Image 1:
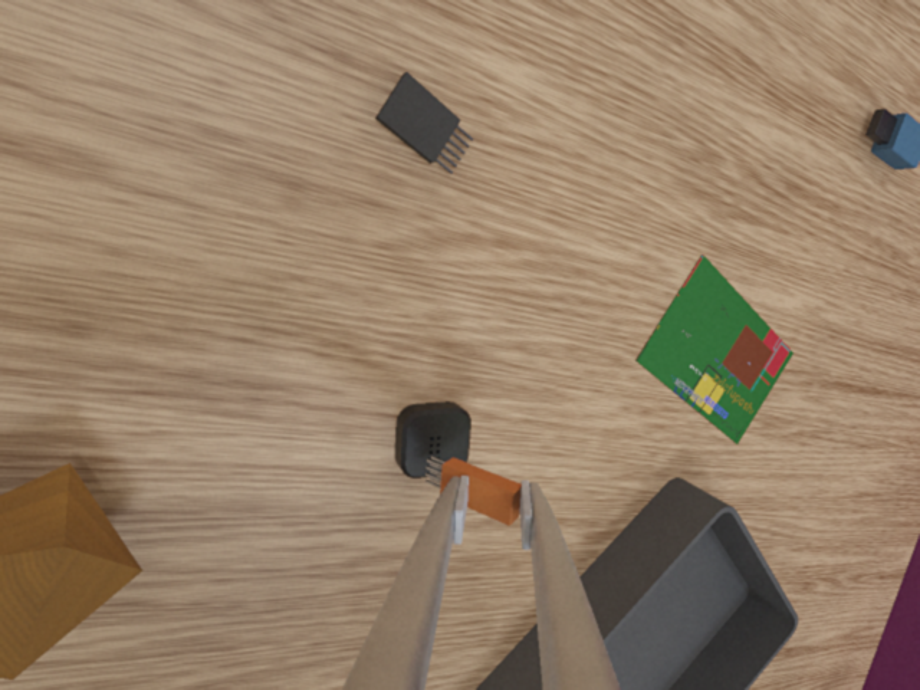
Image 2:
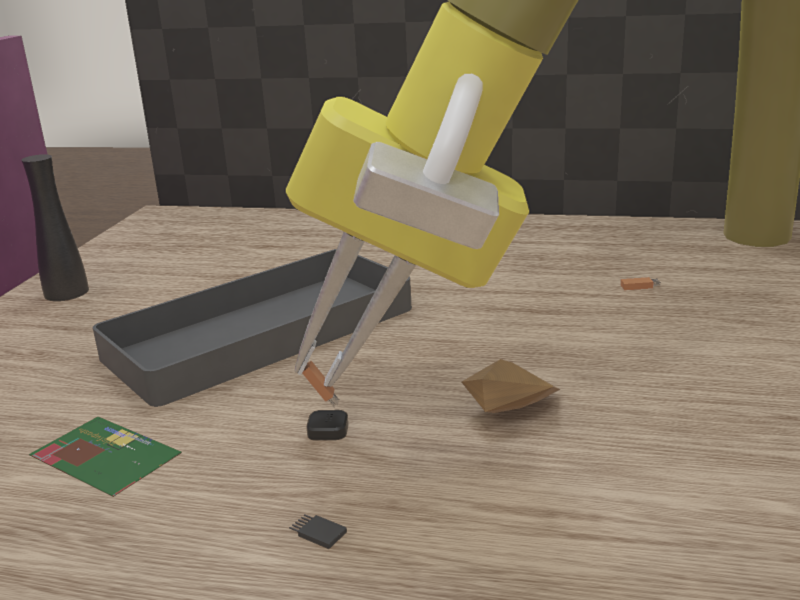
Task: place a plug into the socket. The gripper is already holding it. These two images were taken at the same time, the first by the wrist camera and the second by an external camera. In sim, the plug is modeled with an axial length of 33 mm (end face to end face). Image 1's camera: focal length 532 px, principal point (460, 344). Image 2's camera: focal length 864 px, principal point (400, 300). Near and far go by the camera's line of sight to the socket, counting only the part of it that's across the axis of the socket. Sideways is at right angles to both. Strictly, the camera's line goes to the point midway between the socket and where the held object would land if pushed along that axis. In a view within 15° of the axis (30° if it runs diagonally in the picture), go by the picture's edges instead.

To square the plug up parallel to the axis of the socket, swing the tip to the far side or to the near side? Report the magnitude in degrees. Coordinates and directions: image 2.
far side, 9 deg

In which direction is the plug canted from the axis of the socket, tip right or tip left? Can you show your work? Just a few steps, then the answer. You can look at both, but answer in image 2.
Tip at (336, 403)
30 mm back along its center line: (308, 369)
If it were straight, that would be at (332, 363)
The difference has a component of 24.7 px left
At about 1.56 px/mm, that's 24.7 / 1.56 = 15.8 mm
Its rear end leans asin(15.8 / 30) = 32° that way, so its tip points right
Answer: right

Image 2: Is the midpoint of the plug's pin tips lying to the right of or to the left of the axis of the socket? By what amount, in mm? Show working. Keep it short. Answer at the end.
Tip at (336, 403), socket at (329, 417)
Gap along the axis ≈ 8.9 mm
Pushed straight in, it lands at (337, 415)
Its miss has a component of 8.8 px right
Scale that way ≈ 1.52 px/mm
Offset = 8.8 / 1.52 = 5.8 mm
Answer: right, 5.8 mm

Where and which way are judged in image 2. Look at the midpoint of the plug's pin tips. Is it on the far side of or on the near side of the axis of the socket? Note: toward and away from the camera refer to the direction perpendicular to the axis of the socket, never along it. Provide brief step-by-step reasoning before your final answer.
Image 2: tip at (336, 403), socket at (329, 417)
Image 1: tip at (428, 469), socket at (434, 449)
Let g be the gap along the axis, d the offset away from image 2's camera, and s the offset to the right in image 2
s ≈ 5.8 mm
In image 2 it looks 8.5 mm out along the axis: 0.86 g + 0.52 d = 8.5
In image 1 it looks -5.8 mm across the axis (right is positive): -0.53 d - 0.85 s = -5.8
Solving: g = 8.9 mm, d = 1.6 mm
Answer: far side
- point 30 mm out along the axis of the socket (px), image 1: (471, 488)
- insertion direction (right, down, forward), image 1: [-0.40, -0.22, 0.89]
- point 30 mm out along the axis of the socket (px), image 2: (325, 377)
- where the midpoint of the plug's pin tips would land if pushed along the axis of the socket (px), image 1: (419, 458)
